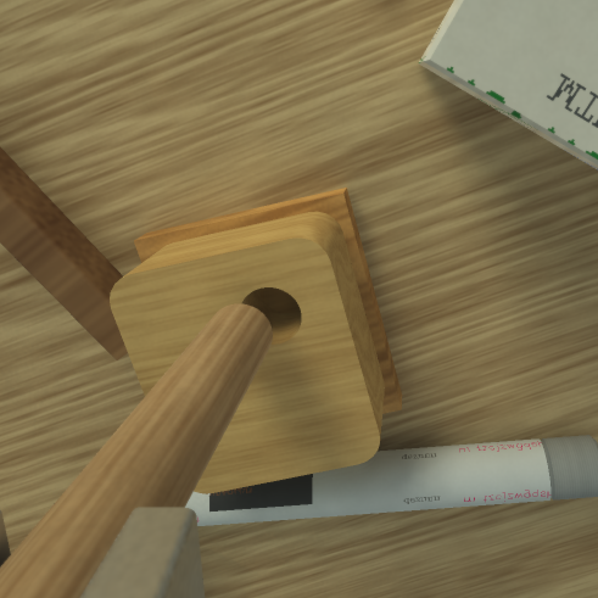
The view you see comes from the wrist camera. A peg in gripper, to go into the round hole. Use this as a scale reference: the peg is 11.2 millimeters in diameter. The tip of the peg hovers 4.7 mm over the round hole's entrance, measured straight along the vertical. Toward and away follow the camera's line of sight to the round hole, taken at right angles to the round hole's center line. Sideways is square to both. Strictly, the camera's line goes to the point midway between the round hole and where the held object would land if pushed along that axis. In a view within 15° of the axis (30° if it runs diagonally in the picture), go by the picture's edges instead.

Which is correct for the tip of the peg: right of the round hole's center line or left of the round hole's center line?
left

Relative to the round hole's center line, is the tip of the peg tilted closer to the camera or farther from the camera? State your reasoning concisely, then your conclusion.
If it were straight, the peg would be seen about 34° from end-on
It's seen about 33° from end-on
Its tail end leans 34 - 33 = 1° closer to the camera, so its tip points farther from the camera
Answer: farther

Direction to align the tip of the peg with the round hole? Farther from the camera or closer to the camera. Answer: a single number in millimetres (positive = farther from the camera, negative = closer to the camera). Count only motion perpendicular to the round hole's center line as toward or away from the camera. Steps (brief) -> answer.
Tip at [242, 331], round hole at [270, 316]
Gap along the axis ≈ 4.7 mm
Pushed straight in, it lands at [250, 318]
Its miss has a component of 11.2 px farther from the camera
Scale that way ≈ 4.9 px/mm
Offset = 11.2 / 4.9 = 2.3 mm
Answer: -2.3

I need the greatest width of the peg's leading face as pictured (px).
55 px

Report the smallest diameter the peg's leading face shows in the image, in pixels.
49 px

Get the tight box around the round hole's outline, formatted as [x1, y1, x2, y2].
[239, 287, 301, 344]

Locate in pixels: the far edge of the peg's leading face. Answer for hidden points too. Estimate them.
[229, 352]
